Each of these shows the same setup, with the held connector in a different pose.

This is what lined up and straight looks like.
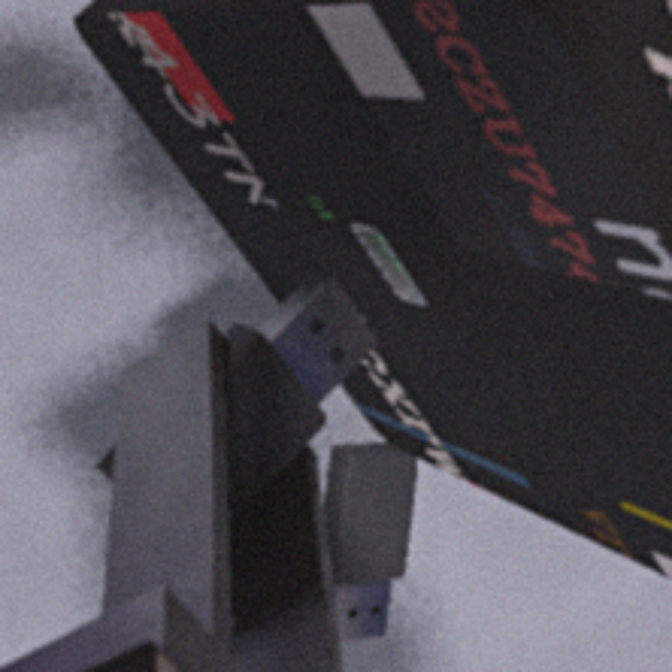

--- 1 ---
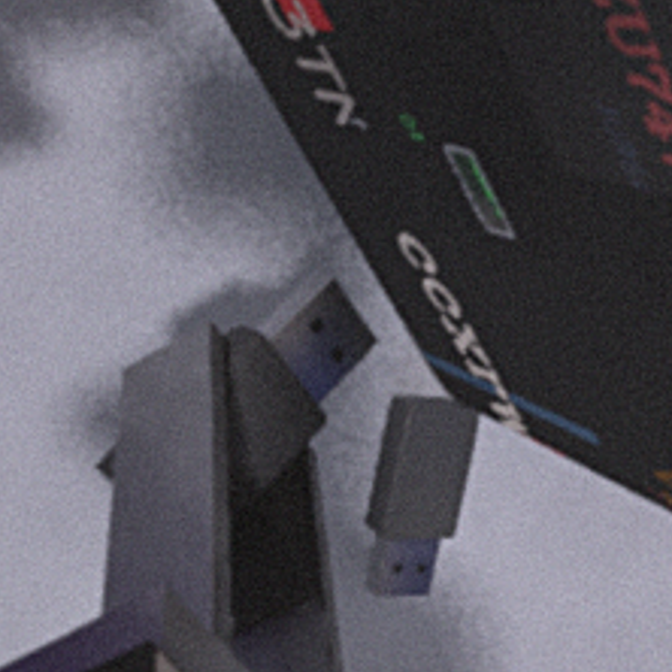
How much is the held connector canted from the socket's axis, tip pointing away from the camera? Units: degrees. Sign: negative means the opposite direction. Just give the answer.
2
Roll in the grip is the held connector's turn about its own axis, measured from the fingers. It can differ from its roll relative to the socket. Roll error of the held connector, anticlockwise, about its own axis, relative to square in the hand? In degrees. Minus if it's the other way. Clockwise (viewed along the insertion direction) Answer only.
0
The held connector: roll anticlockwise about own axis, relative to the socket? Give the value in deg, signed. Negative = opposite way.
0
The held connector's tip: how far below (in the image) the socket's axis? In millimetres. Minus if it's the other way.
1
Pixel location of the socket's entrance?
[479, 191]
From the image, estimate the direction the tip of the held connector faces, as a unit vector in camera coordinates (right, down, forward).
[0.69, -0.69, 0.23]
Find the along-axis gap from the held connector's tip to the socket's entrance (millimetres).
20

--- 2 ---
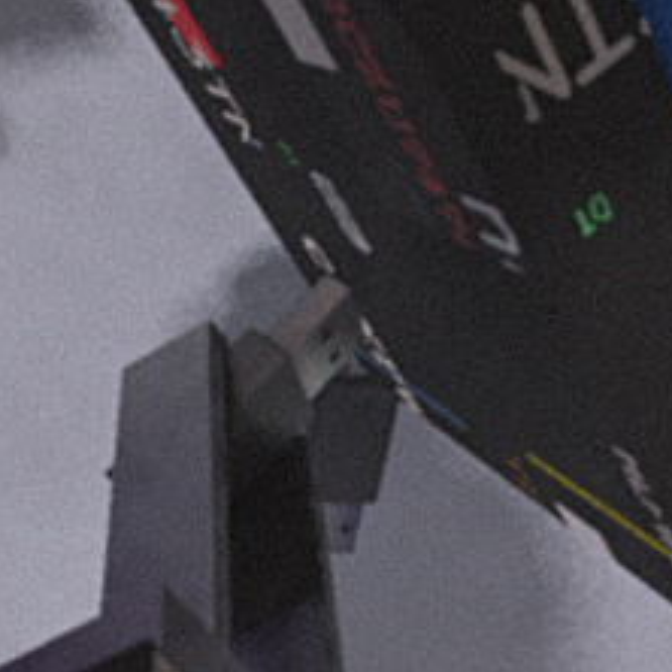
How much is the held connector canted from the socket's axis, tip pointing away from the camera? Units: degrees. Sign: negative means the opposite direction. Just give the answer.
7
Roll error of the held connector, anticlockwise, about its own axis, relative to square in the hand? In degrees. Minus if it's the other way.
-28
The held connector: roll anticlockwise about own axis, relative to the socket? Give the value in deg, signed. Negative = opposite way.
-28
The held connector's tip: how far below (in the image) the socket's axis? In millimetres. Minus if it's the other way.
11
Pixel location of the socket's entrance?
[341, 212]
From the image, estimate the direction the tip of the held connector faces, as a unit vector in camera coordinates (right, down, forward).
[0.69, -0.69, 0.23]
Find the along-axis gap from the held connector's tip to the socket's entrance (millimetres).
11

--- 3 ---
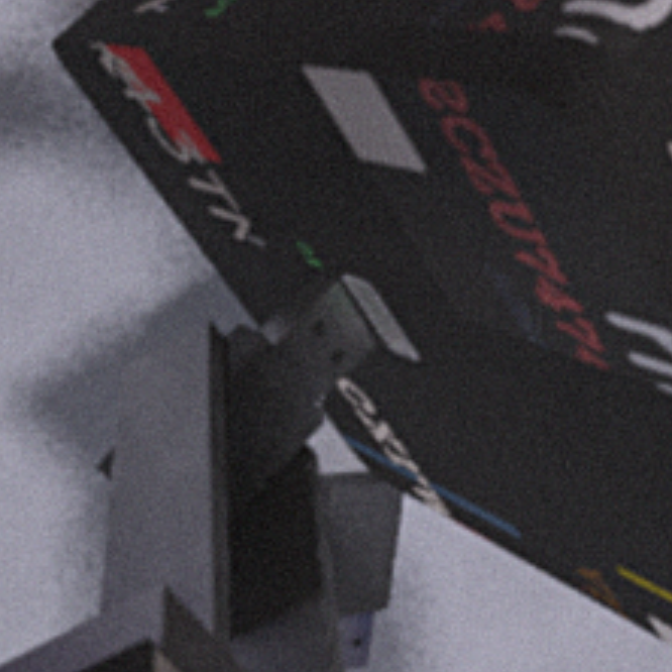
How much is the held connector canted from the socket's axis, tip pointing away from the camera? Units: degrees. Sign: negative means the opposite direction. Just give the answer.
0
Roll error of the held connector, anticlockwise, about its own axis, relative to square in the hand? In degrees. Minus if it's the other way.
-8
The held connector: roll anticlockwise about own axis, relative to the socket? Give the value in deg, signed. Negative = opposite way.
-5
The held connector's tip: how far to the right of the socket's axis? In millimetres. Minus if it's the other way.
-4
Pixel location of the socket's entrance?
[381, 317]
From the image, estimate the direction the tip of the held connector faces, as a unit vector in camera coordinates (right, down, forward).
[0.69, -0.69, 0.22]
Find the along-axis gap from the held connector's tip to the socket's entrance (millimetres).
0

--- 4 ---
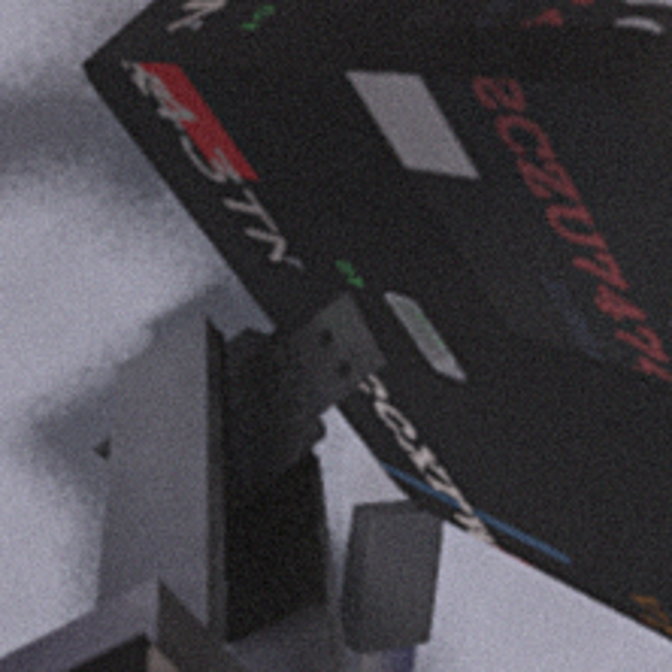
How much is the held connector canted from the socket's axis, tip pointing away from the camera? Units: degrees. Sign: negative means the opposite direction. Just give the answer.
4
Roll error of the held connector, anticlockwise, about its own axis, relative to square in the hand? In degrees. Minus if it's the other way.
1
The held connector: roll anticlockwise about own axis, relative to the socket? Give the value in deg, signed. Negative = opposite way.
1
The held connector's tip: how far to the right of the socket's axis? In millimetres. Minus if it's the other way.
-7
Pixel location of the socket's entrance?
[425, 336]
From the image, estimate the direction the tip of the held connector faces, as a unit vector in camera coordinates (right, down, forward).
[0.75, -0.60, 0.28]
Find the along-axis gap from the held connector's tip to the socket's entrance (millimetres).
1

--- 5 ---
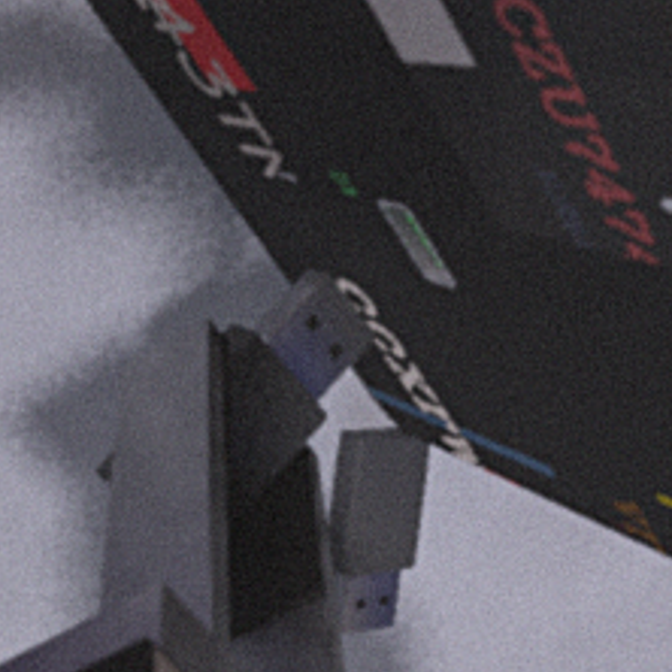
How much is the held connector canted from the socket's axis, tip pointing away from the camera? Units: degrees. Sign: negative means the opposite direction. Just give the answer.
-3
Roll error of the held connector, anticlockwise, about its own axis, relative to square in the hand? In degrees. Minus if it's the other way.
0
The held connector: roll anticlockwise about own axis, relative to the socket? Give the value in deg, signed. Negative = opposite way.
1
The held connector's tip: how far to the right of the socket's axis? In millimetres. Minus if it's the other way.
-1
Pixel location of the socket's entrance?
[417, 244]
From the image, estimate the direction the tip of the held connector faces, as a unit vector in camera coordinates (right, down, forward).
[0.67, -0.72, 0.18]
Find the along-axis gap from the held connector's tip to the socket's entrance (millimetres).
9

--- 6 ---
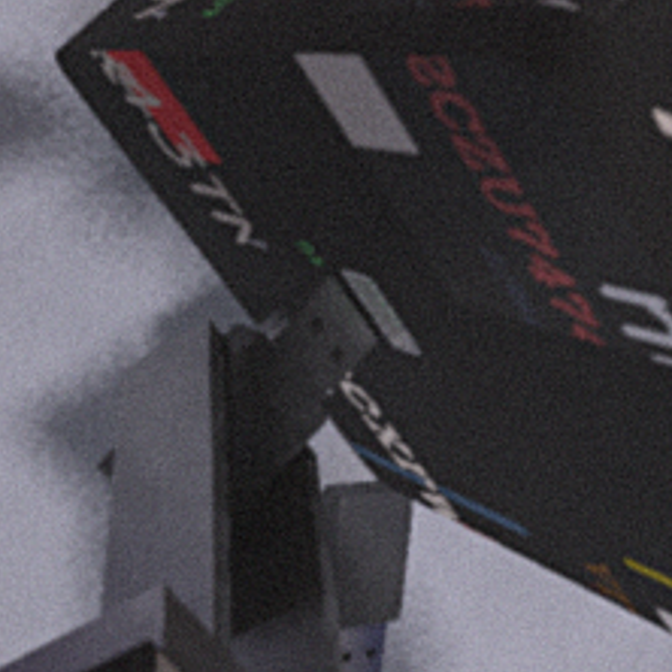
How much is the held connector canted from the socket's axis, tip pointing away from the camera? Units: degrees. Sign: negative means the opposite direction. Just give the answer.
0
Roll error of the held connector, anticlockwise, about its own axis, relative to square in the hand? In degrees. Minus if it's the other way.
-1
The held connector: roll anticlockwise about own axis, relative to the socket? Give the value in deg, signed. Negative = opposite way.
-1
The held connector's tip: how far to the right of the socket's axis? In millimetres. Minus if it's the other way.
-4
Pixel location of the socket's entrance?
[382, 312]
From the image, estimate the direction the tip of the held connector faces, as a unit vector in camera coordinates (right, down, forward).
[0.68, -0.69, 0.24]
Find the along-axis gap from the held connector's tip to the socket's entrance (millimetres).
1

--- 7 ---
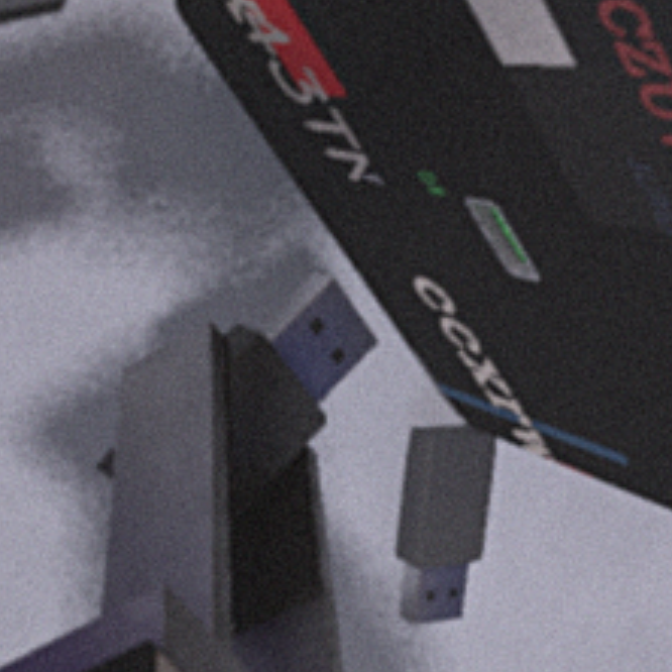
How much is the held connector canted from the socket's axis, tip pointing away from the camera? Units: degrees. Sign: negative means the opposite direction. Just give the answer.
0
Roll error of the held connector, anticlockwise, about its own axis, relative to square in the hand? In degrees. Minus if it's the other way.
-1
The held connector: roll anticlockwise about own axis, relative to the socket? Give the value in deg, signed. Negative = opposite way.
-1
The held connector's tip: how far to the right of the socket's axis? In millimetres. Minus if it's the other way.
-8
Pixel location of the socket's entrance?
[502, 239]
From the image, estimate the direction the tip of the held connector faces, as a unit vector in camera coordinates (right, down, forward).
[0.69, -0.69, 0.23]
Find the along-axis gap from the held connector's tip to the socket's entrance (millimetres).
20
